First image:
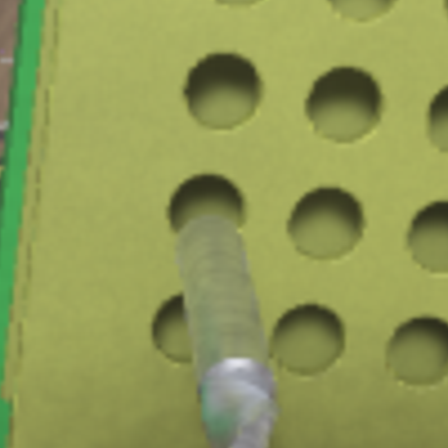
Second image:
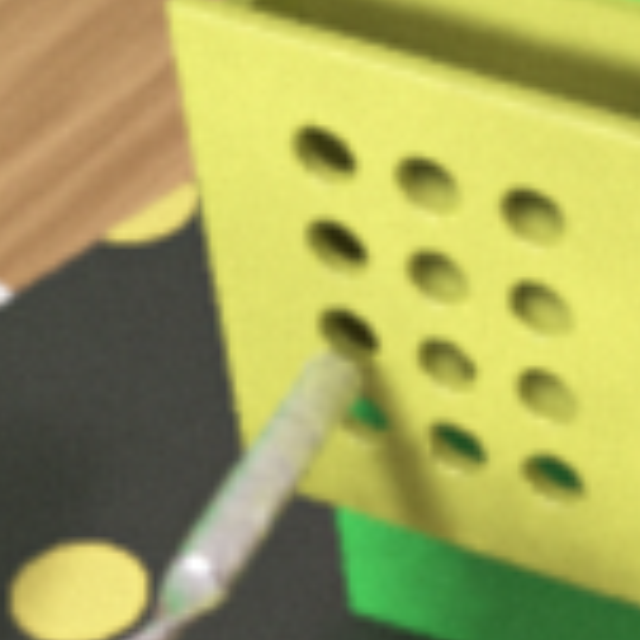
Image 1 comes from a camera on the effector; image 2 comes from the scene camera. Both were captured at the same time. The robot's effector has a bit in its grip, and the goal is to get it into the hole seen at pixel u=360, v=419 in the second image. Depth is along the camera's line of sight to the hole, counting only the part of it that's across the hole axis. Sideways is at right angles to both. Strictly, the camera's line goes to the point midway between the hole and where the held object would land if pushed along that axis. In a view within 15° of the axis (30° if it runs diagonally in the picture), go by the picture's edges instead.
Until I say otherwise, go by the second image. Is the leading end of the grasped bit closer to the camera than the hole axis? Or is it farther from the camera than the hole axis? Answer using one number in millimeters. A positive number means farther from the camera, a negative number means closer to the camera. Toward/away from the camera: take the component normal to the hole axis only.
-8.5

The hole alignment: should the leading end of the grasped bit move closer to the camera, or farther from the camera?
Farther

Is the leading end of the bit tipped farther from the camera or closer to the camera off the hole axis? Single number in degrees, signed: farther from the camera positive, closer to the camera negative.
-8

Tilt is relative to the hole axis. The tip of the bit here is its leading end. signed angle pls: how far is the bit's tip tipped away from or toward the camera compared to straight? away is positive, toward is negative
-8°
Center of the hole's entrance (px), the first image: x=190, y=330
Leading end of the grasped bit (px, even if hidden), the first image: x=209, y=243
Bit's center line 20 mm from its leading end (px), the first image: x=226, y=335
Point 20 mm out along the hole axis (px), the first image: x=216, y=400
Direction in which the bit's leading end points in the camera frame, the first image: [0.06, -0.48, 0.88]
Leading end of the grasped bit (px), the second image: x=340, y=368
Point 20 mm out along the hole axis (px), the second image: x=274, y=535
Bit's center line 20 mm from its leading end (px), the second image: x=251, y=502
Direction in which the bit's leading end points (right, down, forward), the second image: [0.44, -0.81, 0.38]
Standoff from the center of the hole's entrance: 2.7 mm
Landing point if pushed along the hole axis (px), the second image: x=352, y=353
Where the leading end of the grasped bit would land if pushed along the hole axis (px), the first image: x=205, y=235
